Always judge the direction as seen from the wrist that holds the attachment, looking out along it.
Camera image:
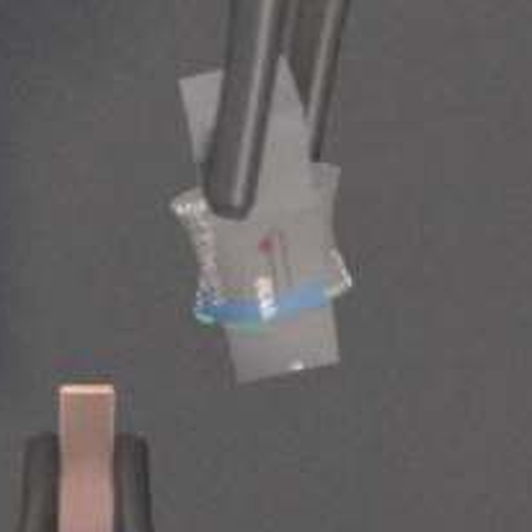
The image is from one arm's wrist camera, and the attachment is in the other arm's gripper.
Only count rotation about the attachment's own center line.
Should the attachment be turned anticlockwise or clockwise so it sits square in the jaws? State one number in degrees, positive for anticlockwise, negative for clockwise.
-29
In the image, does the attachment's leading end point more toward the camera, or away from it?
away
